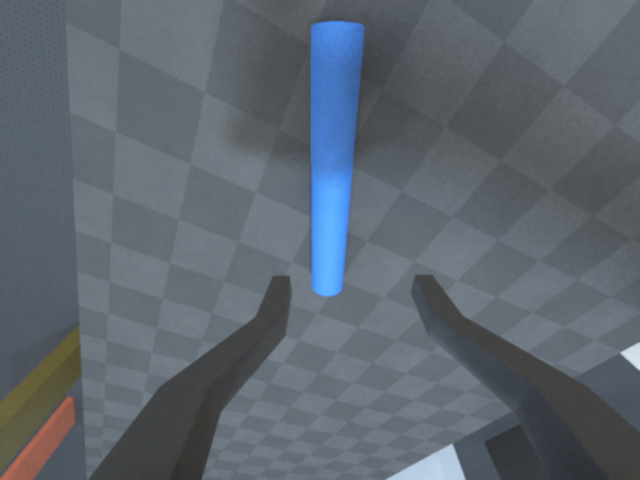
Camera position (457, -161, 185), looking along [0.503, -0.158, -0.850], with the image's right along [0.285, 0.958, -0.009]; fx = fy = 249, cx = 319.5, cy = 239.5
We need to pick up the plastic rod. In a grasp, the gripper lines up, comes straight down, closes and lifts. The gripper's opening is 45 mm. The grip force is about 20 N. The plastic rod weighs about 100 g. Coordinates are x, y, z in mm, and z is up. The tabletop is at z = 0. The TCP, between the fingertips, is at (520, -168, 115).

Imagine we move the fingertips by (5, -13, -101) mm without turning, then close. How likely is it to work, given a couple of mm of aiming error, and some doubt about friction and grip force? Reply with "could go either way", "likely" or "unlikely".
likely
